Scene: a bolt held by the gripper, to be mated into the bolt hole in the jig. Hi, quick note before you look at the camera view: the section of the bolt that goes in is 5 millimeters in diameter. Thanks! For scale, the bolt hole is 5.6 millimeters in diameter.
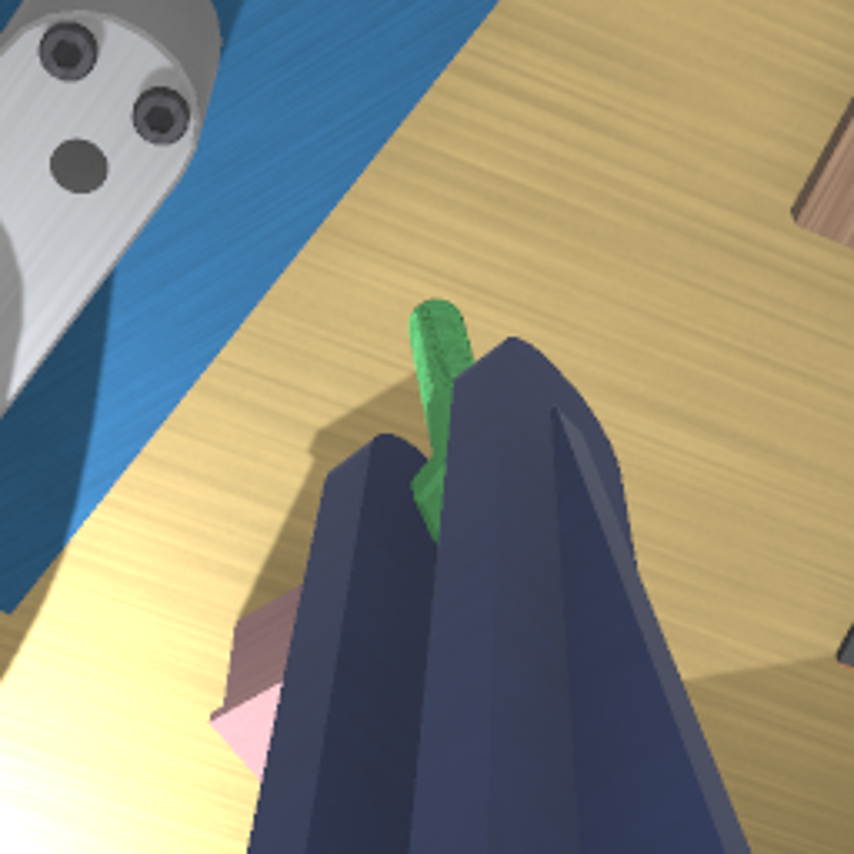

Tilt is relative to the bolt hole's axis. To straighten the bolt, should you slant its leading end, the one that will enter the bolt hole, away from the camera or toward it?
toward

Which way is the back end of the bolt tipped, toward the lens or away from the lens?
Toward the lens

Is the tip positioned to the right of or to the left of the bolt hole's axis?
right

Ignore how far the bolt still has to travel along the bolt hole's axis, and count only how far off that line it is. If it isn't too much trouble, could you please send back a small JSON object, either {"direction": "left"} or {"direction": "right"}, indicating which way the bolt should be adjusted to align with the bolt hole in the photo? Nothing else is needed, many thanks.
{"direction": "left"}

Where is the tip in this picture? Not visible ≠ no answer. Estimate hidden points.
(435, 324)

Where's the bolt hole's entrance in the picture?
(79, 166)

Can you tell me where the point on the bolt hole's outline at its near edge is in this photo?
(82, 139)

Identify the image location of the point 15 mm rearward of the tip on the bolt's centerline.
(451, 391)

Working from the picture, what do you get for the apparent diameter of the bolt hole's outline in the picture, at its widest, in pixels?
60 px

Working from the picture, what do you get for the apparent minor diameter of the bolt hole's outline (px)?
54 px

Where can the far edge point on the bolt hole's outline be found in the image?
(75, 193)

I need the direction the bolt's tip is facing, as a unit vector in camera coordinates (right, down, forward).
[-0.08, -0.42, 0.90]

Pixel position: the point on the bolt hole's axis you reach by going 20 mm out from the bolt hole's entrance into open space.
(46, 249)

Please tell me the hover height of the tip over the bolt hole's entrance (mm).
23 mm

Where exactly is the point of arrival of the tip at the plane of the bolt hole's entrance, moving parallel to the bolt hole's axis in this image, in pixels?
(434, 222)
